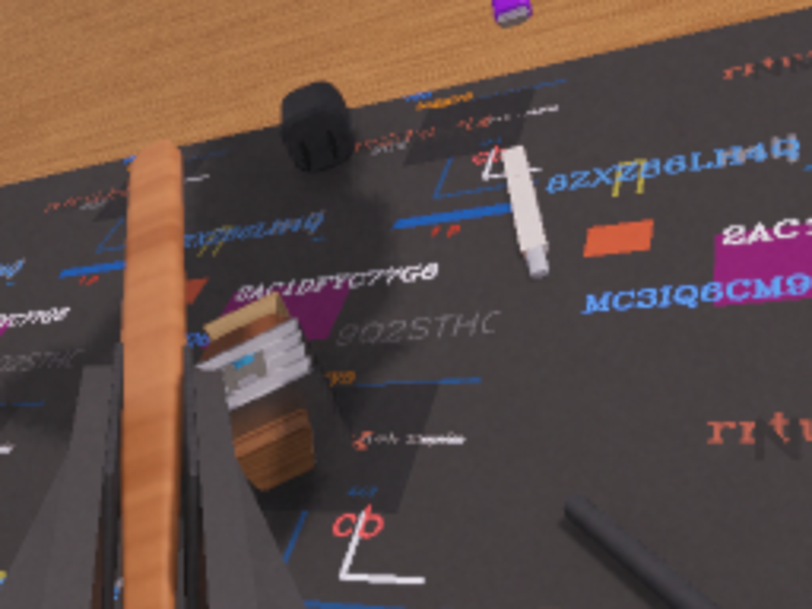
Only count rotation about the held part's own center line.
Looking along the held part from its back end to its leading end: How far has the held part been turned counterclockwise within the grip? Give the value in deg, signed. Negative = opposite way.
28
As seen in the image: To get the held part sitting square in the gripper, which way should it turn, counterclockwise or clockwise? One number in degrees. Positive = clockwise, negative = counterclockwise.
28
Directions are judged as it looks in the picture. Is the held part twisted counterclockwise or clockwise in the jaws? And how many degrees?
counterclockwise, 28 degrees
